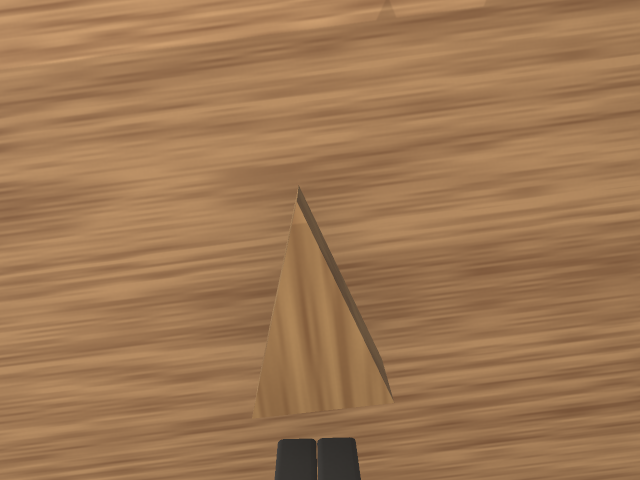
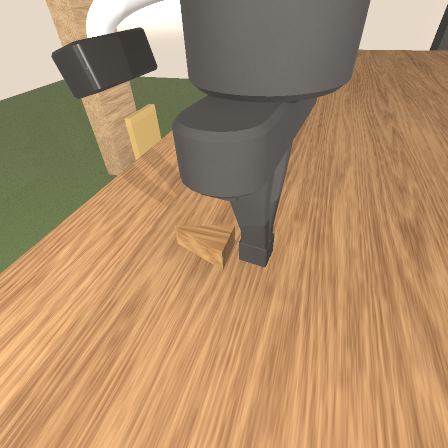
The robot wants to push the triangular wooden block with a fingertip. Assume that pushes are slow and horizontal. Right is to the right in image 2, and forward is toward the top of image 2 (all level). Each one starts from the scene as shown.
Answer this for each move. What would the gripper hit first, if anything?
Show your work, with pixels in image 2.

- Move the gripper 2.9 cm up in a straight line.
Path of the gripper's tip: (255, 255) to (257, 226)
Height above the table: 1.2 cm to 4.1 cm
Nothing is in the way.
Answer: Nothing

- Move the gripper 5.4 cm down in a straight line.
Path of the gripper's tip: (255, 255) to (253, 295)
Height above the table: 1.2 cm to -4.1 cm
After 1.3 cm, a finger hits the table at (244, 261).
Answer: The table
